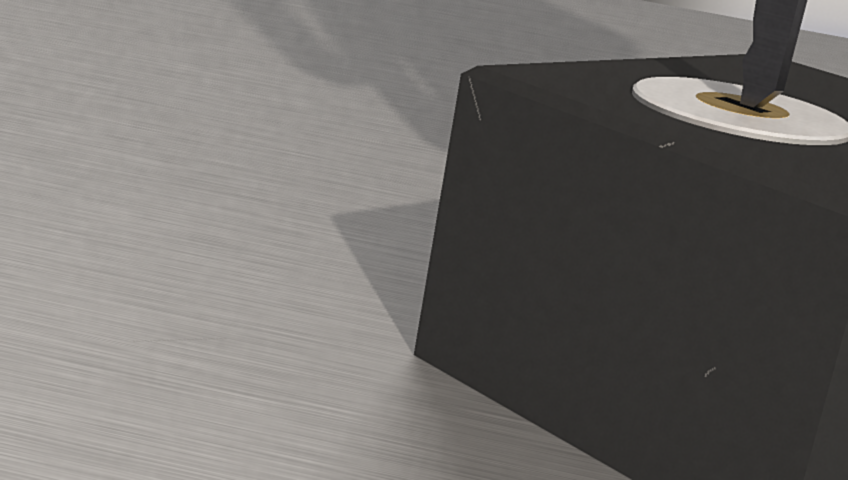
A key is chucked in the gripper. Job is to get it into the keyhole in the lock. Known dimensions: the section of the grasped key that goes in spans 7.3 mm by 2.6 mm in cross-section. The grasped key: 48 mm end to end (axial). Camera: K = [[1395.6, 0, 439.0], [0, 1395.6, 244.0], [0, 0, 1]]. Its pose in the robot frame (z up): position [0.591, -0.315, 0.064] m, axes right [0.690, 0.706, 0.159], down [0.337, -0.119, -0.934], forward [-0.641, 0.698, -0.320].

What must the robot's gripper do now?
Swing the key's top 3.4 degrees towards the camera, pivoting on its lower end. Turn it 3.2 degrees clockwise, as seen from its top. Shift the key 1.2 mm left. Then slide it straight in.
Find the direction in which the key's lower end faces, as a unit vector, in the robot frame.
[0.02, -0.06, -1.00]
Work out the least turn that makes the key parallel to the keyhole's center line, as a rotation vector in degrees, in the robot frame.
[3, 1, 0]
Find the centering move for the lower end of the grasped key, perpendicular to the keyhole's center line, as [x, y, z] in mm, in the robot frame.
[-1.1, -0.5, 0.0]
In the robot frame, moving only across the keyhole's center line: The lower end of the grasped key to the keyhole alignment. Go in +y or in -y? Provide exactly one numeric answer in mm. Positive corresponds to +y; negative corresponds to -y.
-0.5
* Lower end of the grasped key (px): [751, 105]
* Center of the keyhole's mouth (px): [742, 104]
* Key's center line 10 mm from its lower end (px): [769, 35]
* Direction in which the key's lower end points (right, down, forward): [-0.19, 0.95, 0.27]
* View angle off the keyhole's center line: 79.2 degrees
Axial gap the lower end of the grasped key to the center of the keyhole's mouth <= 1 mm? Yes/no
Yes
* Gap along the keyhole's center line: 0.2 mm
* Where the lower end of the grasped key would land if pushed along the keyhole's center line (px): [750, 106]
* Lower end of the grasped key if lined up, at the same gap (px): [742, 103]
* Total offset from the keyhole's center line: 1.2 mm
